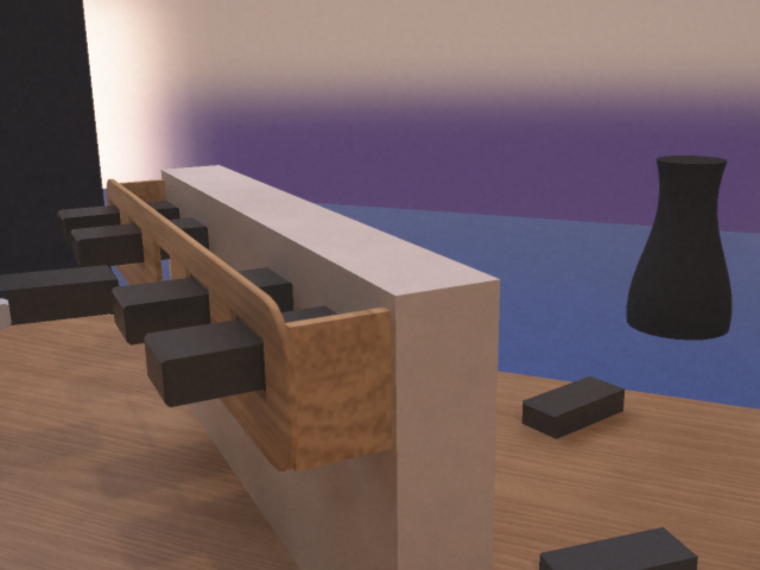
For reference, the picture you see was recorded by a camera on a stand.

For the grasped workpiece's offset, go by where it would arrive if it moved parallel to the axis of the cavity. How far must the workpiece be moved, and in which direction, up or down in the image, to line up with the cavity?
4.0 mm up

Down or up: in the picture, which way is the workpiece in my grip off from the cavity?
down

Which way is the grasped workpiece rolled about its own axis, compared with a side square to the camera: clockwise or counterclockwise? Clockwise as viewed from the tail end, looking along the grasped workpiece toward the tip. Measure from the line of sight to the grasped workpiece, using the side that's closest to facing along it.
clockwise
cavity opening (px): (163, 269)
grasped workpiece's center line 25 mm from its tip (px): (26, 297)
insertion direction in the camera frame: [0.89, -0.13, 0.43]
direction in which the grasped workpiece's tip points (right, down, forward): [0.90, -0.11, 0.41]
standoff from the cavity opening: 15.0 mm
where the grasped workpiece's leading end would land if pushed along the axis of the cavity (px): (165, 281)
